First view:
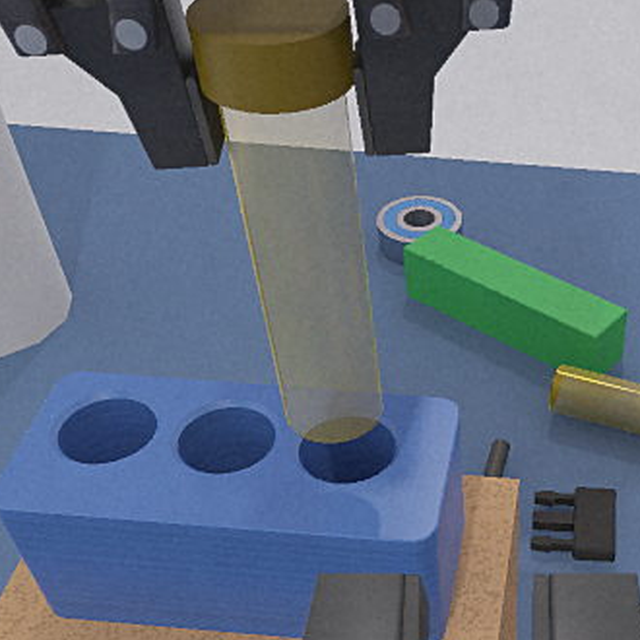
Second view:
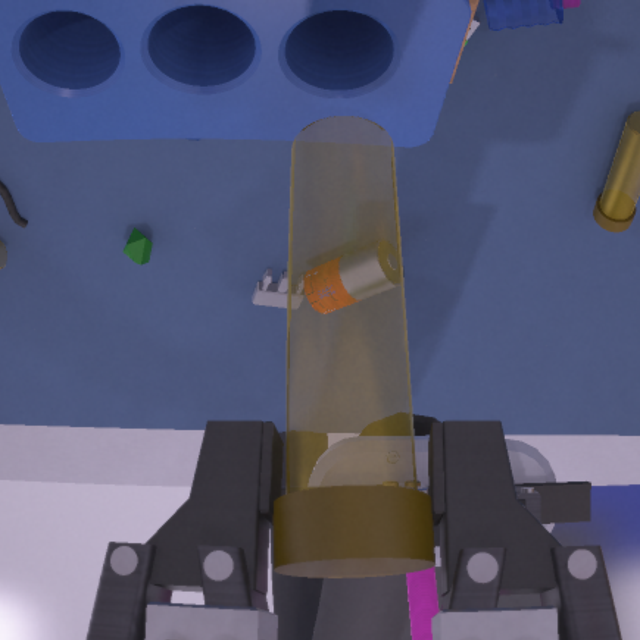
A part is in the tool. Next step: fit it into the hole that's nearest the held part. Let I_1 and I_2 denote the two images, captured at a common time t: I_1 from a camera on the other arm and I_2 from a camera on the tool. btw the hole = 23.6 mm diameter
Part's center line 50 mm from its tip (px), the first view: [301, 210]
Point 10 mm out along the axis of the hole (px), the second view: [339, 86]
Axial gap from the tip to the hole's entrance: 18.9 mm
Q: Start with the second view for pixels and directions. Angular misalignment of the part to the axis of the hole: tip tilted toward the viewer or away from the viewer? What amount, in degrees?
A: 0°
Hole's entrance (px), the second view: [339, 56]
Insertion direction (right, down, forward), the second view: [-0.05, -0.93, 0.36]
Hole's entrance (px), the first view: [346, 444]
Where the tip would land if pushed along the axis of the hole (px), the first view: [345, 472]
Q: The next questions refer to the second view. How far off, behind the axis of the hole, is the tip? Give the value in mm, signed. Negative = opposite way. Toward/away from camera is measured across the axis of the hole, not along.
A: 9.5
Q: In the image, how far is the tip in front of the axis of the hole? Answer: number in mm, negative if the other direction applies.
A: -9.5
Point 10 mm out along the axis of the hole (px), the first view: [341, 413]
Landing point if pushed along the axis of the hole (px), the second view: [341, 87]
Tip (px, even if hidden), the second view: [342, 147]
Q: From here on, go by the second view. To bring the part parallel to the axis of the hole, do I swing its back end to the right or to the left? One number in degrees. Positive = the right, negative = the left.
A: 0
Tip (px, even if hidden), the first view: [335, 413]
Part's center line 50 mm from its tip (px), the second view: [347, 364]
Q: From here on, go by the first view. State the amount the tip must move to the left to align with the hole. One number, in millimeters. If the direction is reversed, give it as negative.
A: -1.5
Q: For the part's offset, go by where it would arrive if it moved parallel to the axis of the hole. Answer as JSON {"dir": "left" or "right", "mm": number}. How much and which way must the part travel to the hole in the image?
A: {"dir": "right", "mm": 1.5}
